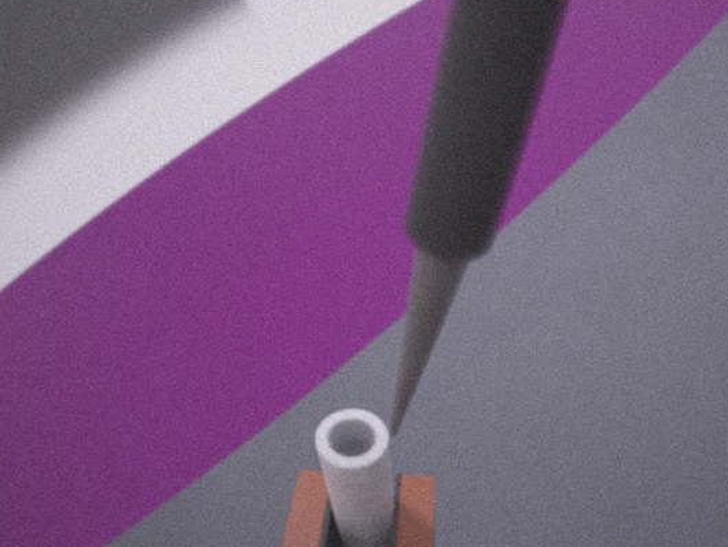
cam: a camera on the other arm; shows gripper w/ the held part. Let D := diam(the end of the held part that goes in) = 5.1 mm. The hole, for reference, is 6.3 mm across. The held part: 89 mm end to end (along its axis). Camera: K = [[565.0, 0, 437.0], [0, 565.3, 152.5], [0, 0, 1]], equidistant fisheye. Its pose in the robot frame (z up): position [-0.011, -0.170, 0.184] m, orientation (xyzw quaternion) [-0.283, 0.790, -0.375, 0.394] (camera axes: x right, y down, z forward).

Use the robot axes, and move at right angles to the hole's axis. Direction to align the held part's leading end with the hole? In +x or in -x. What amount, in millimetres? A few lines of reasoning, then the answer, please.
Move right ≈ -5.2 mm, along [-0.38, -0.82, -0.42]
Move away from the camera ≈ 0.0 mm, along [0.89, -0.45, 0.08]
x: -5.2 × -0.38 + 0.0 × 0.89 = 2.0 mm
So: 2.0 mm +x
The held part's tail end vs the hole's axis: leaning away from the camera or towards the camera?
towards
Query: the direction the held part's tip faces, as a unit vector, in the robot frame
[0.40, 0.43, -0.81]
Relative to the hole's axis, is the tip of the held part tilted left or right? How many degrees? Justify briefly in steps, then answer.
Tip at [392, 432]
50 mm back along its center line: [493, 63]
If it were straight, that would be at [375, 35]
The difference has a component of 107.9 px right
At about 13.26 px/mm, that's 107.9 / 13.26 = 8.1 mm
Its tail end leans asin(8.1 / 50) = 9° that way, so its tip points left
So: 9 deg left
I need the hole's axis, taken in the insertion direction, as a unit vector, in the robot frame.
[0.25, 0.34, -0.90]
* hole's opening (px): [351, 437]
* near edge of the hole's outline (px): [353, 457]
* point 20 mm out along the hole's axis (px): [335, 329]
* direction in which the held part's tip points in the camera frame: [-0.20, 0.84, 0.51]
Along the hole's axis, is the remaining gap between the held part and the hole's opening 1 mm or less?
yes
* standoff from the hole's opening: 0.2 mm
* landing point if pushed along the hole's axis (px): [392, 434]
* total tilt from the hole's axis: 11 deg
